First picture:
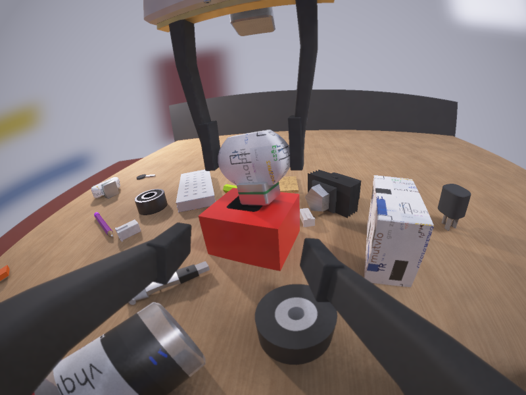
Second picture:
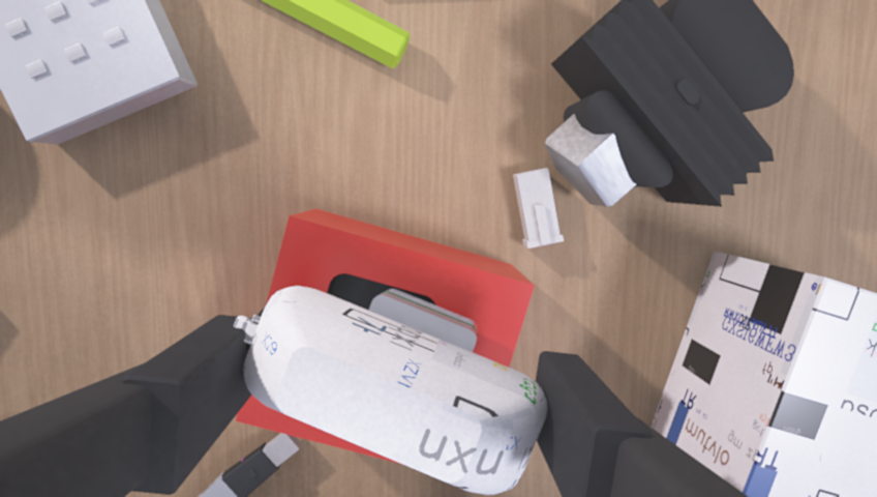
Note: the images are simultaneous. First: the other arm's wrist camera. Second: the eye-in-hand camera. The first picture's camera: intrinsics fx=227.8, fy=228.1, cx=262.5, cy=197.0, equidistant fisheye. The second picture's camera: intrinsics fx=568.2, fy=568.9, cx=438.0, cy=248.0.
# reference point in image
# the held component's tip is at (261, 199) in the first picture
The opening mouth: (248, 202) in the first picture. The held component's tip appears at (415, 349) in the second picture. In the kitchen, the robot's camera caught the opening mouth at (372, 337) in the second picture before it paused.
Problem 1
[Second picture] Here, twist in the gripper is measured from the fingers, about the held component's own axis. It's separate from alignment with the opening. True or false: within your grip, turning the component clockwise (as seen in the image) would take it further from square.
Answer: True

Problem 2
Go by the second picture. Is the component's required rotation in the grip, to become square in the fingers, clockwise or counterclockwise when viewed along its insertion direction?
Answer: Counterclockwise

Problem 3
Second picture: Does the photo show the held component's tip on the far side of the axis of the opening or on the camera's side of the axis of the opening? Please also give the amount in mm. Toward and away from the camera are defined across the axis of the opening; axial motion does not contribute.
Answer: Far side, 1 mm

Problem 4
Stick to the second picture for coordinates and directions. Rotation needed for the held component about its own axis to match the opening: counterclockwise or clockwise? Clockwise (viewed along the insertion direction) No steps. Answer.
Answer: Counterclockwise

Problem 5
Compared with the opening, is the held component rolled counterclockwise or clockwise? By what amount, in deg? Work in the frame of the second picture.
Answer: Clockwise, 5 degrees

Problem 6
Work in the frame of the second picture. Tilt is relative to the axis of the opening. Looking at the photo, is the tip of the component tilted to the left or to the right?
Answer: To the right.

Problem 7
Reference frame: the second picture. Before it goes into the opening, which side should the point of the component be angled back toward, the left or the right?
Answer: It should be angled back toward the left.

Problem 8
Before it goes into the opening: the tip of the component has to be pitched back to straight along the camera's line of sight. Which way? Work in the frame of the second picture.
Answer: Toward the lens
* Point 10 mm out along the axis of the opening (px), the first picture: (246, 190)
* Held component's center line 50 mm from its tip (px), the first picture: (248, 136)
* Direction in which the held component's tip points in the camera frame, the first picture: [0.18, 0.93, 0.32]
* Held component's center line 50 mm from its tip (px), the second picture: (379, 409)
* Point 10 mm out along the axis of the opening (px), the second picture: (368, 348)
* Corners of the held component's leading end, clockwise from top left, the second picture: (389, 288), (476, 323), (442, 410), (356, 375)
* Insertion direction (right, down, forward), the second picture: [-0.03, -0.12, 0.99]
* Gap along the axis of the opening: 4 mm
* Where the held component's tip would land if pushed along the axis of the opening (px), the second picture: (416, 345)
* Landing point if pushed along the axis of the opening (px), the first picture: (261, 203)
